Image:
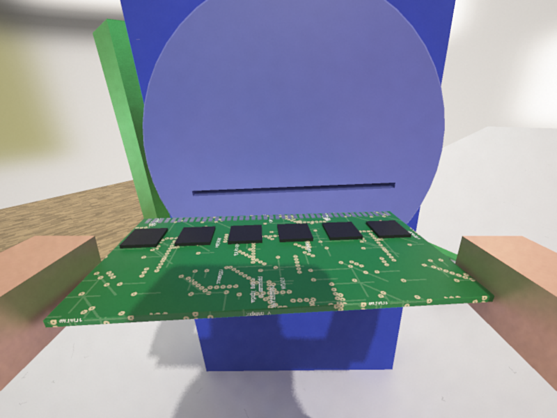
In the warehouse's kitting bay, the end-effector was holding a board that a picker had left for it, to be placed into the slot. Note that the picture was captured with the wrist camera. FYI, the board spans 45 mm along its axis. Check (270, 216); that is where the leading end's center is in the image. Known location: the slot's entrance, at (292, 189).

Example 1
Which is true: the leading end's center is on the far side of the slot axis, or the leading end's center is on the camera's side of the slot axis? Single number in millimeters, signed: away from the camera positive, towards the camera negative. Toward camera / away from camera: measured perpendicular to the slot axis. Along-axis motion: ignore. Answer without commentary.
2.3
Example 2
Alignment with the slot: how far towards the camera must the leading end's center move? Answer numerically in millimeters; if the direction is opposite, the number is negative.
2.3
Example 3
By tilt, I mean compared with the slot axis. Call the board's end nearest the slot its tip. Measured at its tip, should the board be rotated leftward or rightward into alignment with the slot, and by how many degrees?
Rightward, 6°
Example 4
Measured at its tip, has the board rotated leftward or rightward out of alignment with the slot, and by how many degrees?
Leftward, 6°
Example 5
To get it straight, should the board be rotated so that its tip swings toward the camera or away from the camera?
Toward the camera
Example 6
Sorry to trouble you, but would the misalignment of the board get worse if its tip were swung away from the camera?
Yes
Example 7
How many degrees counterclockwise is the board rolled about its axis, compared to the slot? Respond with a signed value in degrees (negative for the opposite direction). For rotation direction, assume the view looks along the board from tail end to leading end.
-3
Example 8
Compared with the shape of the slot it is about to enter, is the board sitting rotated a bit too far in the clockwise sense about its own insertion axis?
Yes
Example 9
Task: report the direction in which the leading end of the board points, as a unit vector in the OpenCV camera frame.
[-0.08, -0.37, 0.93]
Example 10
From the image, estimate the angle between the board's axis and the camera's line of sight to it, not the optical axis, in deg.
23
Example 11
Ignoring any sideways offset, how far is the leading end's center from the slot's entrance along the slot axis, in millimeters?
23.0 mm
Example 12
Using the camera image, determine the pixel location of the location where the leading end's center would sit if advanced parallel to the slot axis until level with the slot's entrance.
(273, 193)
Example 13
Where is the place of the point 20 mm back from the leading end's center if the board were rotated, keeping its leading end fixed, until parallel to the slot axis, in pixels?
(266, 247)
